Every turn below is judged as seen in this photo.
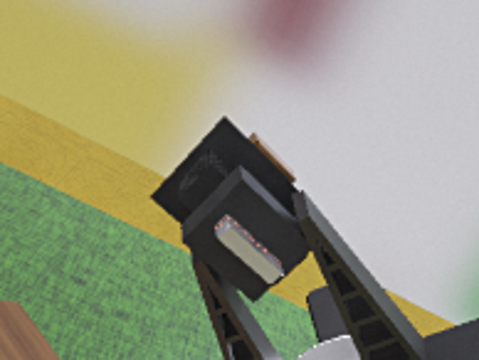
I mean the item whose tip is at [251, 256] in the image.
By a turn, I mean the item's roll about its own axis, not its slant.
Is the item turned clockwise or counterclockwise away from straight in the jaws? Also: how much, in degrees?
counterclockwise, 21°

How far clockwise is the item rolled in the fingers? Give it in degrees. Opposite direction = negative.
-21
